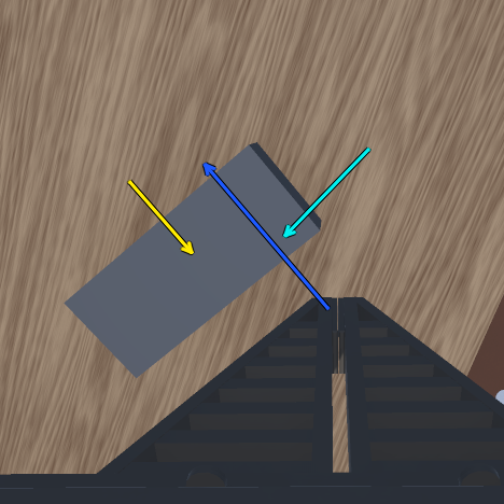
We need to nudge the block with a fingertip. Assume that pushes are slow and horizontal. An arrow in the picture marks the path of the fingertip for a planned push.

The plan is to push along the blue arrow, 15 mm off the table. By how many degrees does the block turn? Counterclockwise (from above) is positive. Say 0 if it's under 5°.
51
